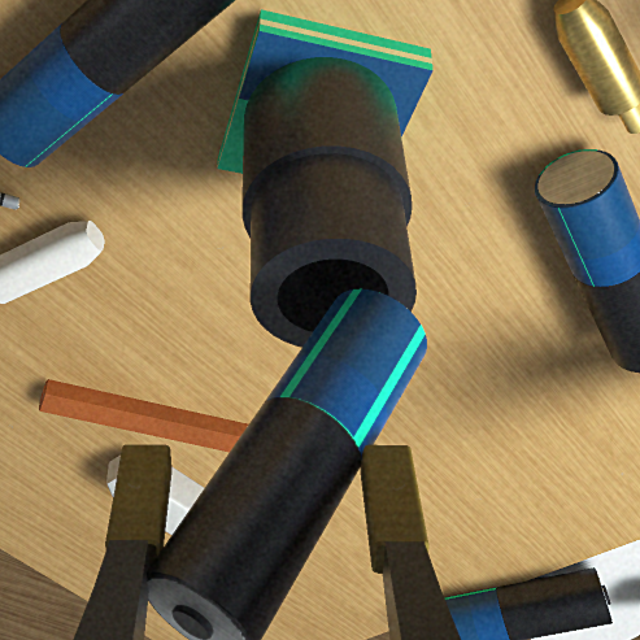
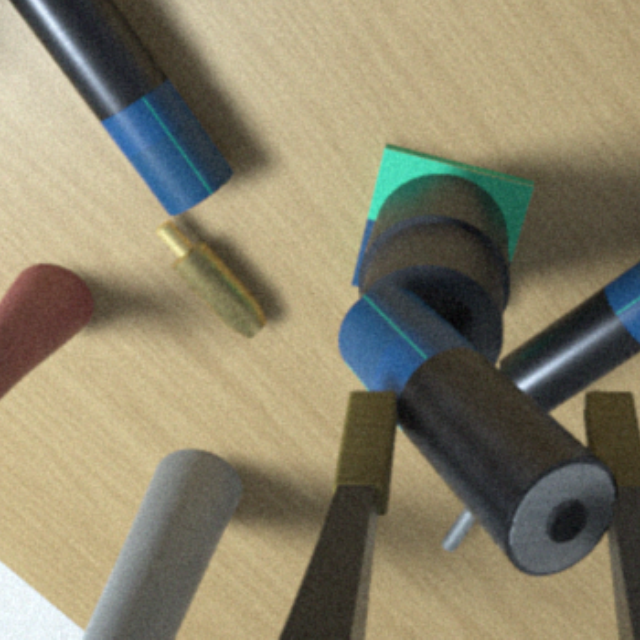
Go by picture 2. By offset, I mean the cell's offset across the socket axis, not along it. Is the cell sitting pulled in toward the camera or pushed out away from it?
Pulled in toward the camera, 2 mm.
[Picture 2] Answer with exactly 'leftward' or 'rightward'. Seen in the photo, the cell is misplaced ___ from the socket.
leftward
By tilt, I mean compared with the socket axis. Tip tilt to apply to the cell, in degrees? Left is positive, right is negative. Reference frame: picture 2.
-29.0°
